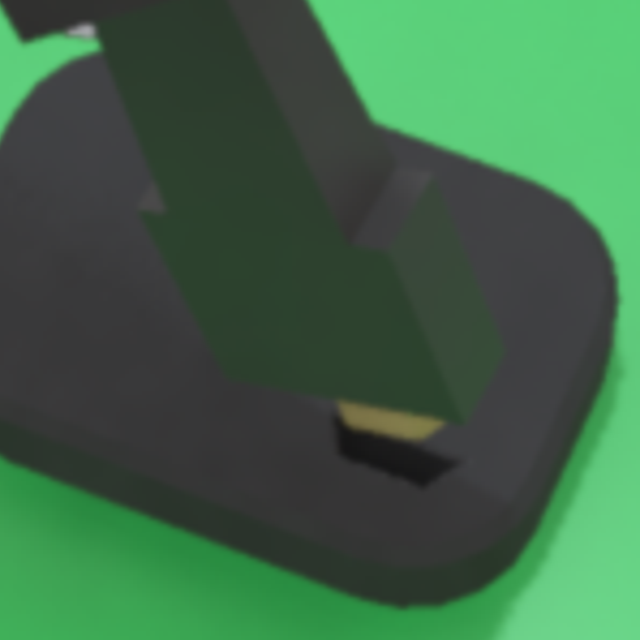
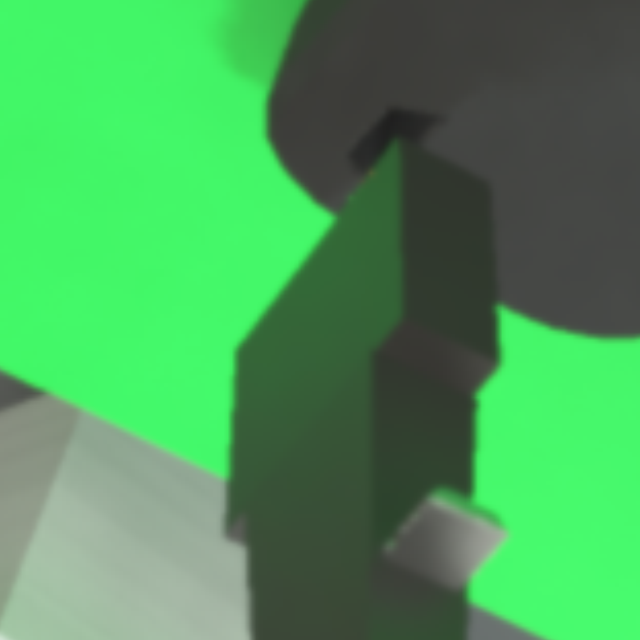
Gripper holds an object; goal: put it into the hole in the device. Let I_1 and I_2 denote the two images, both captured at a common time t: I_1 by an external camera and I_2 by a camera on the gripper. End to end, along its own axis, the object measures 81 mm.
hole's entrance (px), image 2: (386, 144)
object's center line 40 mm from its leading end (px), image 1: (209, 36)
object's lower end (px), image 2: (359, 207)
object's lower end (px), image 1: (390, 423)
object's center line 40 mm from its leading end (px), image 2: (359, 624)

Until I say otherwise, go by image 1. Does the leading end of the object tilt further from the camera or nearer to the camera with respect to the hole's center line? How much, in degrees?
nearer, 13 deg

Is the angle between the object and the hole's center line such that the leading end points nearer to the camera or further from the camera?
nearer

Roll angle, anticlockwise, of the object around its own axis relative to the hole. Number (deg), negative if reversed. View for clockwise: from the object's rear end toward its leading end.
-2
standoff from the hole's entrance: 5.8 mm
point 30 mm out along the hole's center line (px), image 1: (391, 251)
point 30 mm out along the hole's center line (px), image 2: (269, 502)
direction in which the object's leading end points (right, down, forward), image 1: [0.30, 0.50, 0.81]
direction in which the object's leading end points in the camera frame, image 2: [0.00, -0.61, 0.79]
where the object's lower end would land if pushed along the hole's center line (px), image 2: (380, 143)

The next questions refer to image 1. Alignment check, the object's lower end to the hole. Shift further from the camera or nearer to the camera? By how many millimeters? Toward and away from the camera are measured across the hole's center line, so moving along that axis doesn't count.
further, 0.4 mm

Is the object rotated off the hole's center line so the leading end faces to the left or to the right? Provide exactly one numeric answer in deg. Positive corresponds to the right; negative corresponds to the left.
18

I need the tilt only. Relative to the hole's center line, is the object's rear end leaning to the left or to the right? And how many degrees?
left, 18 deg
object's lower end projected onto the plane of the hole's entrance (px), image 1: (390, 458)

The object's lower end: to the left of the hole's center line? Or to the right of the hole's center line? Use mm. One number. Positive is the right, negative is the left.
0.1
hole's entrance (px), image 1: (389, 453)
